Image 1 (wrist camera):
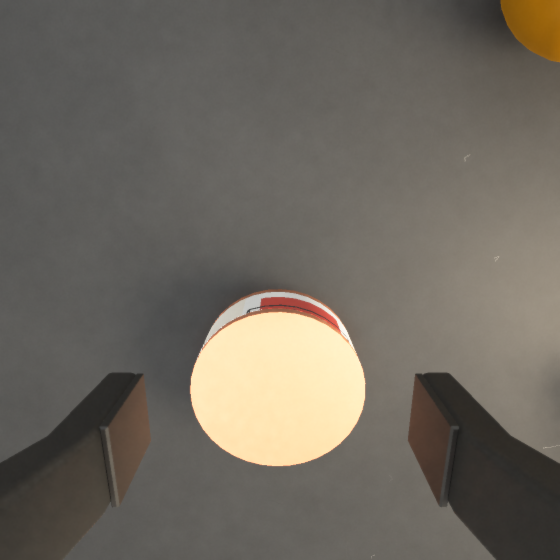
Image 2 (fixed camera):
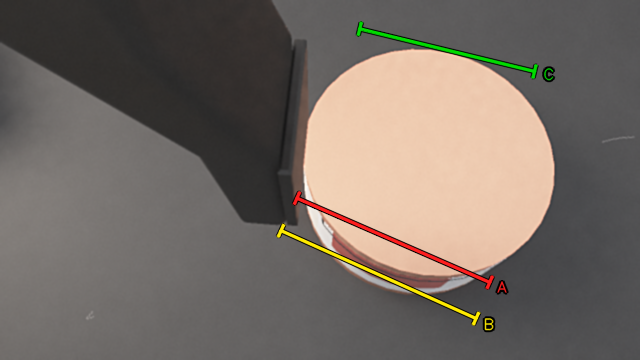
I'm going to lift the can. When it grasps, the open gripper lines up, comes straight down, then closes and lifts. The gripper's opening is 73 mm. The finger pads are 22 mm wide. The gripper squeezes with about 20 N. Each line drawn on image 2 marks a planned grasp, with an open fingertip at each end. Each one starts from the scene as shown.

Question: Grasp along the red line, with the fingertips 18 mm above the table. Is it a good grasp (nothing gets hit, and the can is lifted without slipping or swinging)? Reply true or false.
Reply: false

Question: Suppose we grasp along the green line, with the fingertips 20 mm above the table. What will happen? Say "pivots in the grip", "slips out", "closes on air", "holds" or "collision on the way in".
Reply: closes on air
